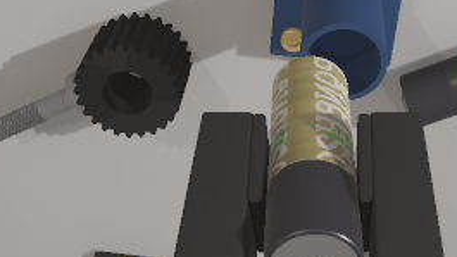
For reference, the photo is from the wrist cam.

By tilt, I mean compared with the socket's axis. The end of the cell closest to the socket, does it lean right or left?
It leans left.

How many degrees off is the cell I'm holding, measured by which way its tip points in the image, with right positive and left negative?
-2°

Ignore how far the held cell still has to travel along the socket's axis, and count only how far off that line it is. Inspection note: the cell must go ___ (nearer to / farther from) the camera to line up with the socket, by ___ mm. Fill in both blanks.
Nearer to, 2 mm

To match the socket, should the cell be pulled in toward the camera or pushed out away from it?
Pulled in

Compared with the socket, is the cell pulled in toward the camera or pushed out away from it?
Pushed out

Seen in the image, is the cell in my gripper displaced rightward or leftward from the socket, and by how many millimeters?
Leftward, 6 mm

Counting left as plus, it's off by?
6 mm
